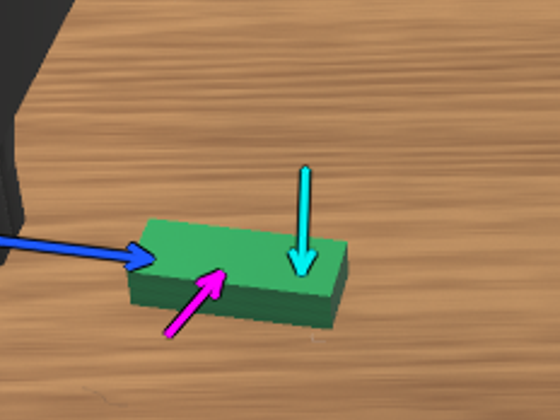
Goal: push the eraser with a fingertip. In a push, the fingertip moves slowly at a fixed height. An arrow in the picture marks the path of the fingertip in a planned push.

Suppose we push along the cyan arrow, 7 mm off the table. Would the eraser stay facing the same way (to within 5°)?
No.
